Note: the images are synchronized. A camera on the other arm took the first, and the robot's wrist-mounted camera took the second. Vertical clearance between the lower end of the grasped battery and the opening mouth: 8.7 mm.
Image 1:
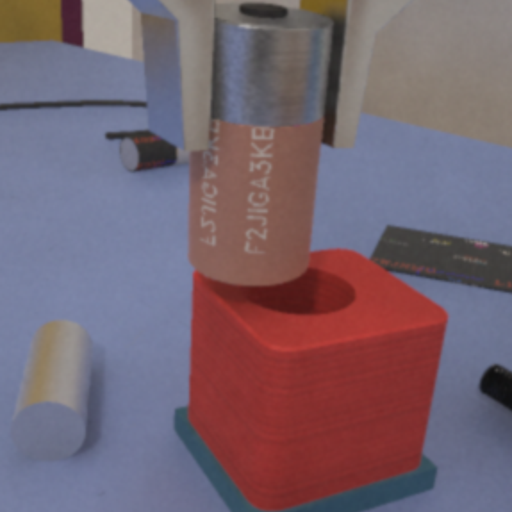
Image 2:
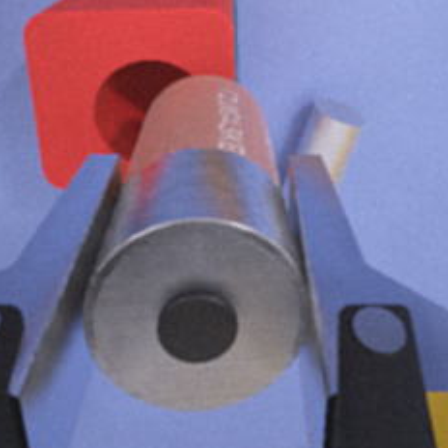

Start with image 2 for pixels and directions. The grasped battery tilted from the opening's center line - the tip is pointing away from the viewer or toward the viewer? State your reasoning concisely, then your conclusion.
If it were straight, the grasped battery would be seen about 28° from end-on
It's seen about 25° from end-on
Its rear end leans 28 - 25 = 3° toward the viewer, so its tip points away from the viewer
Answer: away
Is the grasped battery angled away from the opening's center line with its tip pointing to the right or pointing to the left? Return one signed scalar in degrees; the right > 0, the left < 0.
-1
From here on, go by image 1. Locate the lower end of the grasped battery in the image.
[248, 259]
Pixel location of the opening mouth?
[297, 288]
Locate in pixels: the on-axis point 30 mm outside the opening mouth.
[309, 159]
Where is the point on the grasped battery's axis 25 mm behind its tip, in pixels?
[255, 146]
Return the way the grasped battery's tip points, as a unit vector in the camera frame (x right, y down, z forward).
[-0.08, 0.87, 0.49]
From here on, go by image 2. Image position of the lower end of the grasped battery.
[205, 132]
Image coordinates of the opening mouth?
[152, 114]
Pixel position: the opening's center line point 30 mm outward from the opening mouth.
[125, 193]
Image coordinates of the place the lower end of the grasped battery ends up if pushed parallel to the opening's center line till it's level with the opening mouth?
[207, 114]
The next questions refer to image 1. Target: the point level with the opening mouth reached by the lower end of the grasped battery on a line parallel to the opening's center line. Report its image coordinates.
[246, 295]
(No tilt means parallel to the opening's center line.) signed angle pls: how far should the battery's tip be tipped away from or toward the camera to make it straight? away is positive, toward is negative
-4°
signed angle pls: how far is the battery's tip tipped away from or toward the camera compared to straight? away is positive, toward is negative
+4°
